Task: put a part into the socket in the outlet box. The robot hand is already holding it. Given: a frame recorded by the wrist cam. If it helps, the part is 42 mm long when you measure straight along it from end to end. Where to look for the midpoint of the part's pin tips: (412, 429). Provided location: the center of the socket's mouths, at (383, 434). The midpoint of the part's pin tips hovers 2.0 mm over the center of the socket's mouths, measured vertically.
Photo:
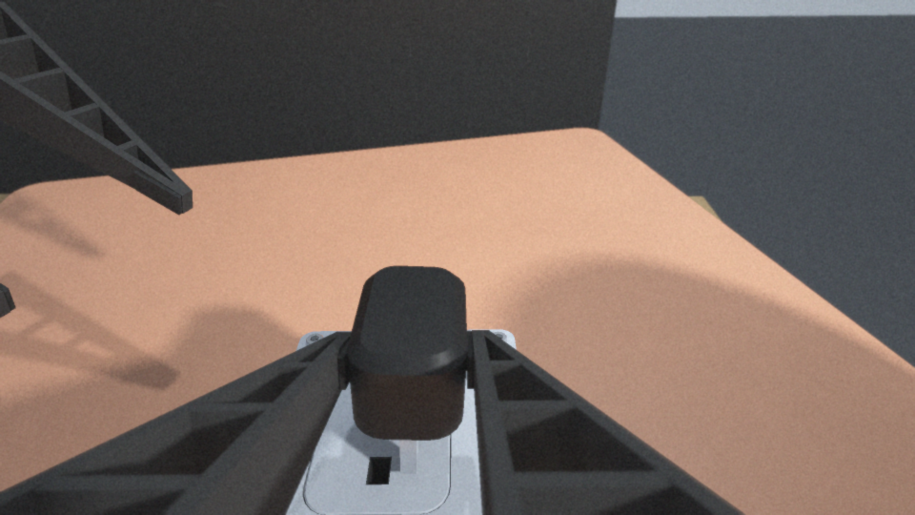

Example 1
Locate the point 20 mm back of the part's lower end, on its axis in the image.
(411, 375)
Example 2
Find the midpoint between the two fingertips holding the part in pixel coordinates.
(413, 345)
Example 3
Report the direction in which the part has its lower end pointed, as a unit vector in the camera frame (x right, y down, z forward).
[-0.04, 0.85, 0.53]
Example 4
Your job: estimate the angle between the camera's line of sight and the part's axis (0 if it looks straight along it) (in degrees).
41
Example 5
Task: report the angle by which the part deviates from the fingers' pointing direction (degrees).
68
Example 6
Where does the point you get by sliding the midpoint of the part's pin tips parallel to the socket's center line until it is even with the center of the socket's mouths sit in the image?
(412, 434)
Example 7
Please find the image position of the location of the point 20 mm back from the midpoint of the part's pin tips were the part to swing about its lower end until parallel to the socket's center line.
(407, 377)
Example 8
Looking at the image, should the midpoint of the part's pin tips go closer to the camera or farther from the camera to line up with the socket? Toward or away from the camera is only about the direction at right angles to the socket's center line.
farther
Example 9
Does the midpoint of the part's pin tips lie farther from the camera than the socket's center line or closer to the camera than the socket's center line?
closer
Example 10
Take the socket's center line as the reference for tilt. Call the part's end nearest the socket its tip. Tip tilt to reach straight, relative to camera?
2° away from the camera.
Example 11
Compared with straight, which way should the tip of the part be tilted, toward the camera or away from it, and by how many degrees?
Away from the camera, 2°
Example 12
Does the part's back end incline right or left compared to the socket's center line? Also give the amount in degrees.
3° right
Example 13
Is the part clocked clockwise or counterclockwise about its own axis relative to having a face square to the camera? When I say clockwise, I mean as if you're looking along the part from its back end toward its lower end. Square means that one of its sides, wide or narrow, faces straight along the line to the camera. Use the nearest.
clockwise
